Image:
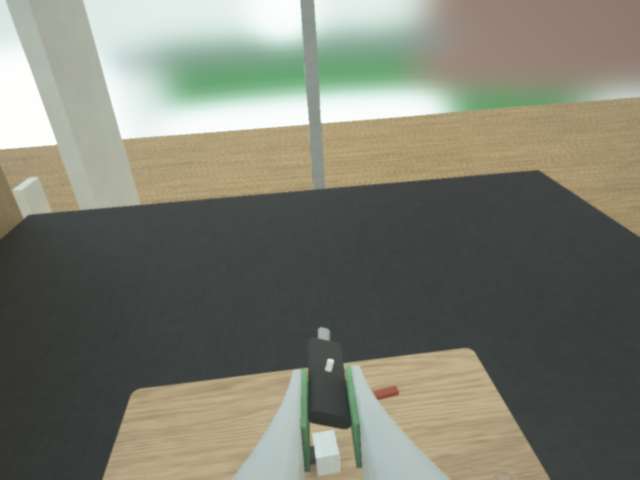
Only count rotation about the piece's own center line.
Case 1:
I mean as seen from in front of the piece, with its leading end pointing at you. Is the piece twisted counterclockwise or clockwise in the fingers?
counterclockwise
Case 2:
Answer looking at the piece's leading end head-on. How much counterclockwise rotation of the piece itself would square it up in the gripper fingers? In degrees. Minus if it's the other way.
-17.4
